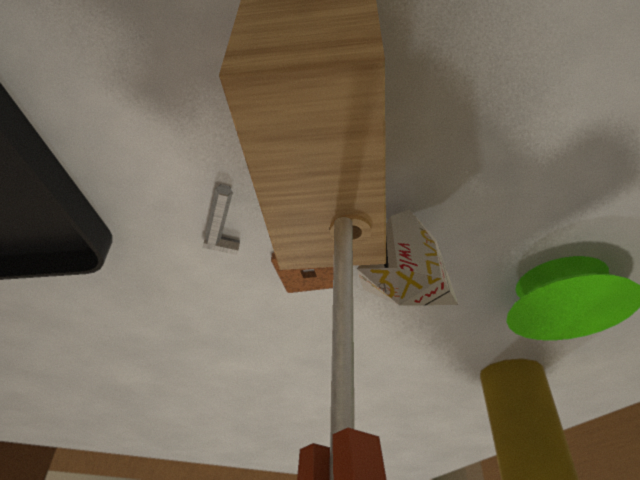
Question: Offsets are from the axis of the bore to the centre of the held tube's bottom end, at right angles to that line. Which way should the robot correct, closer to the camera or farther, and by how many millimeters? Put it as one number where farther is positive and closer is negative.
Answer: +5.5 mm
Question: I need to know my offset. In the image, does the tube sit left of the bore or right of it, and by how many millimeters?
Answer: Left of it, 2.3 mm
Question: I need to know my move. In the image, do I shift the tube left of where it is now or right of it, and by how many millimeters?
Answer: Right of it, 2.3 mm
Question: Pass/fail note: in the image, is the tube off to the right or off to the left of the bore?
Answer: Off to the left
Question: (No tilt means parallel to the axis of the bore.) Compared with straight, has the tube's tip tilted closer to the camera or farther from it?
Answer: Closer to the camera.
